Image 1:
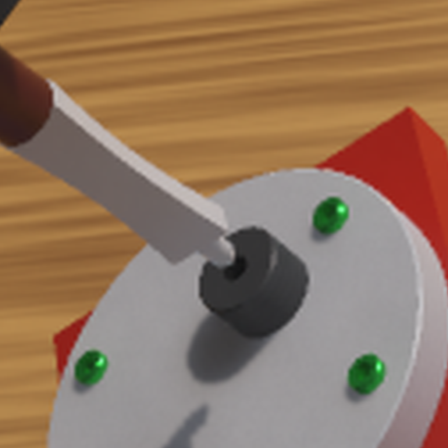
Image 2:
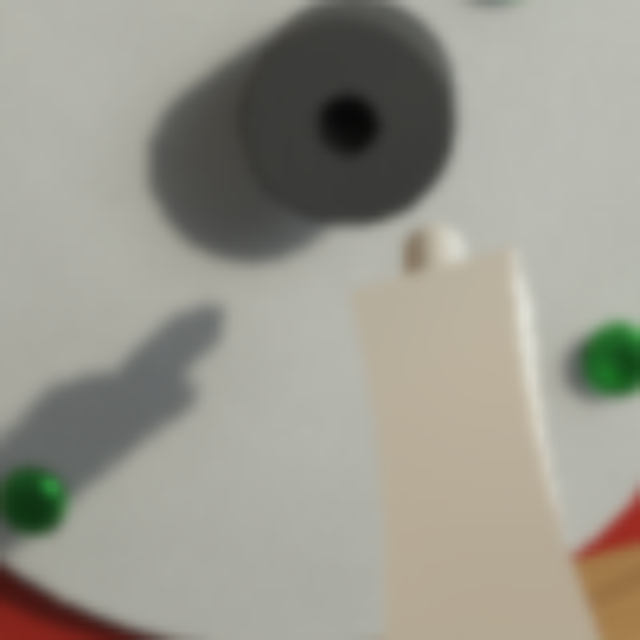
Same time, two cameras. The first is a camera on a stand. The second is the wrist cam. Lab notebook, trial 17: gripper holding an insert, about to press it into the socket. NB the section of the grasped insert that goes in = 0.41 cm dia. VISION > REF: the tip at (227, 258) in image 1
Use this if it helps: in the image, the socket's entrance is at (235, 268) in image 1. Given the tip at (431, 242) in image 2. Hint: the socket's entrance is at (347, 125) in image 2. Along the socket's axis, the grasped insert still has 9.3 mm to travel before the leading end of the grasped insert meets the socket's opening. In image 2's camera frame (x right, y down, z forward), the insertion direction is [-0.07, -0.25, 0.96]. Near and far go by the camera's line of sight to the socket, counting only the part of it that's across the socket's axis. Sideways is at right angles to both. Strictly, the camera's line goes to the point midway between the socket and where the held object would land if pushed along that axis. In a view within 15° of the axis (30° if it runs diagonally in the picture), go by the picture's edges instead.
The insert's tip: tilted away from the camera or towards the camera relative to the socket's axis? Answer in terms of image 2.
towards
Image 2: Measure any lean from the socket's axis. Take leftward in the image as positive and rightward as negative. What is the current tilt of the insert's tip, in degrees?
5°
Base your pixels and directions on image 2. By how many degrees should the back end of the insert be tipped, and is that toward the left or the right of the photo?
5°, toward the left.
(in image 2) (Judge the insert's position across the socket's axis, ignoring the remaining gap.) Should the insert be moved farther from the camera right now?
No
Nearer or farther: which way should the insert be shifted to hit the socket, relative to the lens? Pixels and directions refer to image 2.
Nearer
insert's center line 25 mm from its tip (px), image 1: (134, 191)
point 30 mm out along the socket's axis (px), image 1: (115, 172)
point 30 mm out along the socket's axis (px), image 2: (314, 264)
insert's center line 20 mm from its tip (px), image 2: (455, 399)
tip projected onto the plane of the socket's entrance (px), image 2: (432, 201)
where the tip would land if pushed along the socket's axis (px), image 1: (263, 287)
